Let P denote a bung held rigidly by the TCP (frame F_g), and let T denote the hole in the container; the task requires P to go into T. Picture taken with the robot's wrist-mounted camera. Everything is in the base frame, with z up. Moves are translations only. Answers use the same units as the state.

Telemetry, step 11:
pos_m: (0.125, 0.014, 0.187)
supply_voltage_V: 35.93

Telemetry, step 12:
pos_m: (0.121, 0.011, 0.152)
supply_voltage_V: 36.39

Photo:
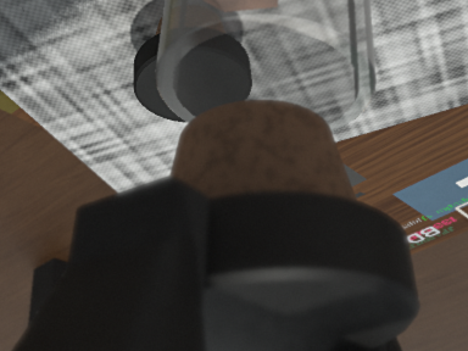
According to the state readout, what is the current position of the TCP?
(0.121, 0.011, 0.152)
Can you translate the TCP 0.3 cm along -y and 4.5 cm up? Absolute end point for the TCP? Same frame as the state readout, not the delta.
(0.121, 0.008, 0.197)
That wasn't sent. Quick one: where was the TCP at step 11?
(0.125, 0.014, 0.187)
